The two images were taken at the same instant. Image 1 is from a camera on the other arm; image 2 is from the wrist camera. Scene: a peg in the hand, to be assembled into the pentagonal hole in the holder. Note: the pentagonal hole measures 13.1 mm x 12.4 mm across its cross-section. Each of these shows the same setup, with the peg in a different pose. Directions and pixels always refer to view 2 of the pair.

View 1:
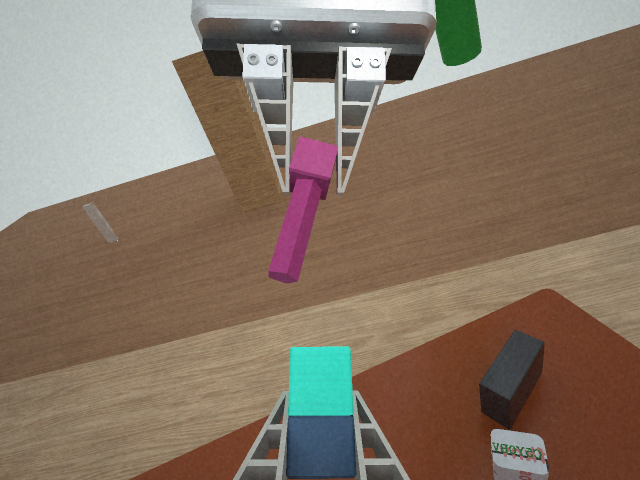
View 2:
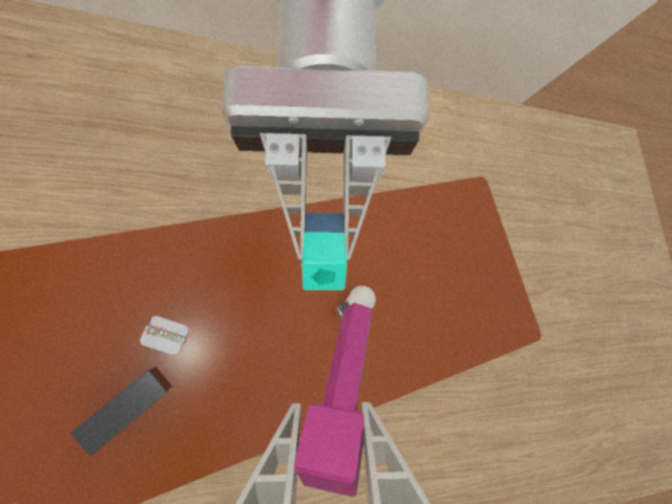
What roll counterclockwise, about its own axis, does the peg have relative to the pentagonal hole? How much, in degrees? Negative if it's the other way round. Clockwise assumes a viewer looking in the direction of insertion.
6
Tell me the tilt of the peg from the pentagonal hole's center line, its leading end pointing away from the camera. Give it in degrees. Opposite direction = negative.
0
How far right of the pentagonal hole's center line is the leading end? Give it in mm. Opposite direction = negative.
15.6
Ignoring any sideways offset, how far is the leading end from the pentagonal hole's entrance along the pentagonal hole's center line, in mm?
26.4 mm

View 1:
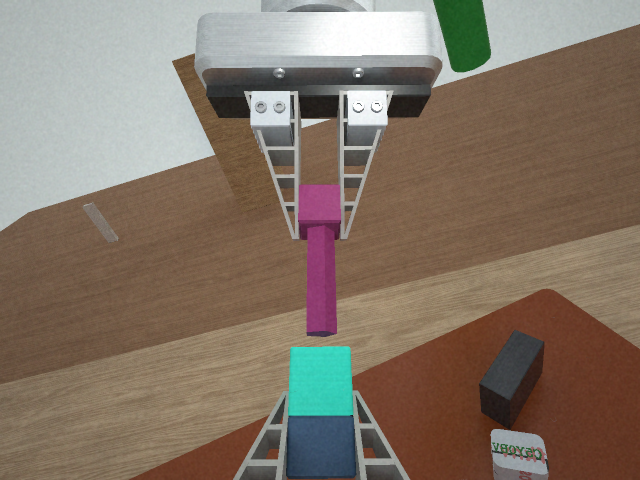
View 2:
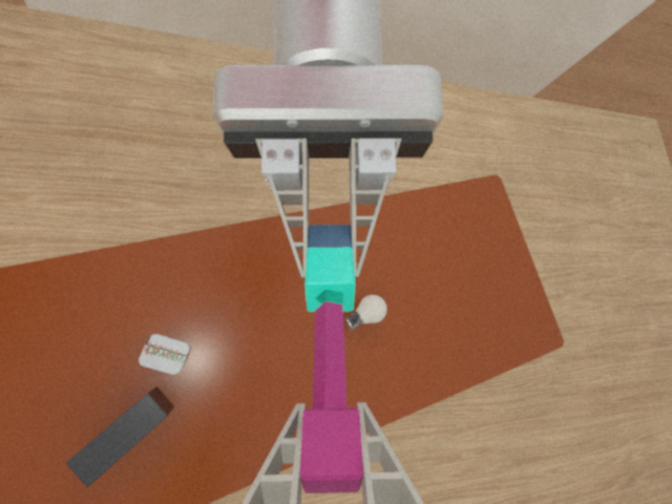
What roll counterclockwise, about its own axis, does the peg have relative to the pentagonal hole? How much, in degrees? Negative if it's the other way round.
0
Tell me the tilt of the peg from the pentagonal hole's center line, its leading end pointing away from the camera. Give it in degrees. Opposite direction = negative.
0
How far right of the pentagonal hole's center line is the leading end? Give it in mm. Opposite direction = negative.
0.0
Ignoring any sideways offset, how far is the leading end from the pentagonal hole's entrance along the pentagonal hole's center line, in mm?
6.3 mm
